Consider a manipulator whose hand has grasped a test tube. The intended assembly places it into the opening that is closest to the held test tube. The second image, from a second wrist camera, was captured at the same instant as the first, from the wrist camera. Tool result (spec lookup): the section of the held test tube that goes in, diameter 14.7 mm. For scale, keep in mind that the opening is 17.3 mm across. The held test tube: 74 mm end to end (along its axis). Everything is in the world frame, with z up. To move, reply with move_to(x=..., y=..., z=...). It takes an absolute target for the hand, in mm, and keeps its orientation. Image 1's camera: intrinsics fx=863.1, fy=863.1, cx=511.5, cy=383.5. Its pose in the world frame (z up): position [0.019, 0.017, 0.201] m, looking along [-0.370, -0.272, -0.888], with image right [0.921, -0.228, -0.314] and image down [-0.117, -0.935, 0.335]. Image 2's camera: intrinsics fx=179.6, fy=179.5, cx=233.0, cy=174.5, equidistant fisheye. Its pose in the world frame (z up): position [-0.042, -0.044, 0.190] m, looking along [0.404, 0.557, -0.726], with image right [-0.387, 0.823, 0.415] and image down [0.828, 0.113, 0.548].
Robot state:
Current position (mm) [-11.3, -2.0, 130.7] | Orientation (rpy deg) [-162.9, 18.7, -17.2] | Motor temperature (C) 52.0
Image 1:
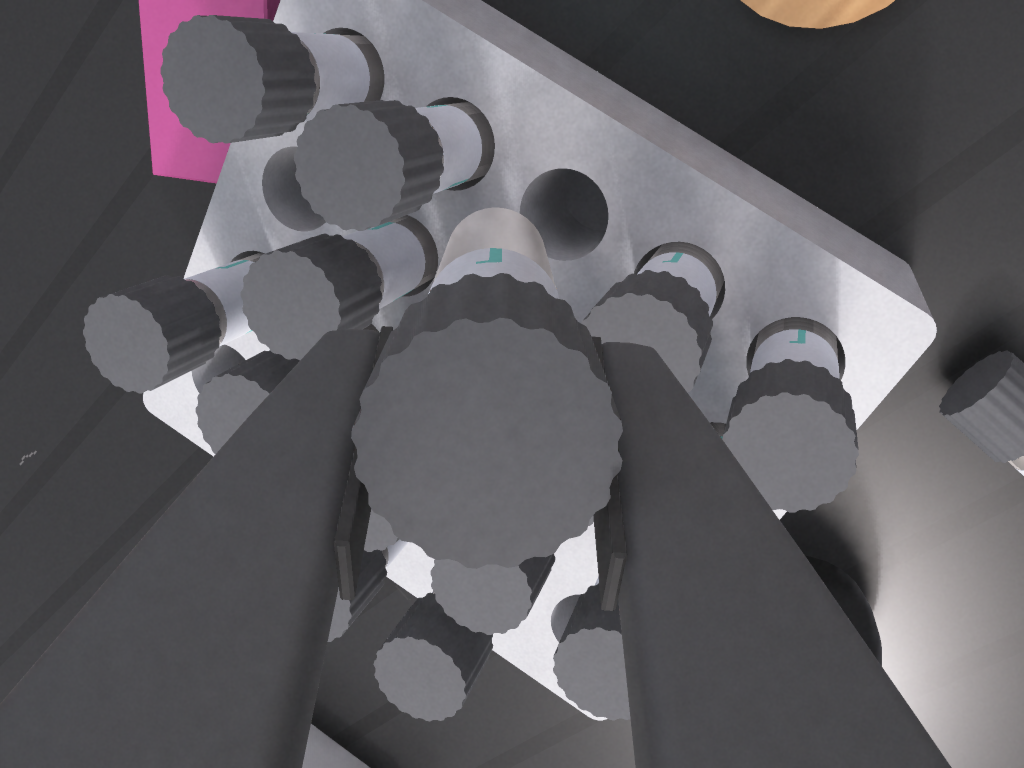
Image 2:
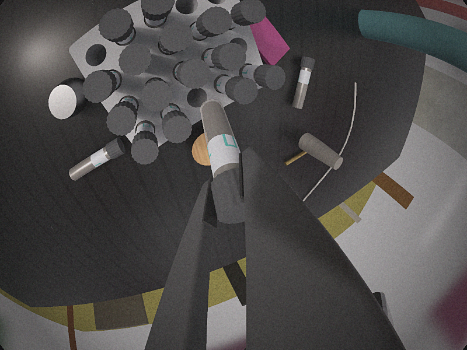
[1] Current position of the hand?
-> [-11.3, -2.0, 130.7]
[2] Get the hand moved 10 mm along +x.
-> move_to(x=-1.3, y=-2.0, z=130.7)
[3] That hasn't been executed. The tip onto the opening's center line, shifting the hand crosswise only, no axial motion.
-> move_to(x=-11.3, y=-2.0, z=130.7)
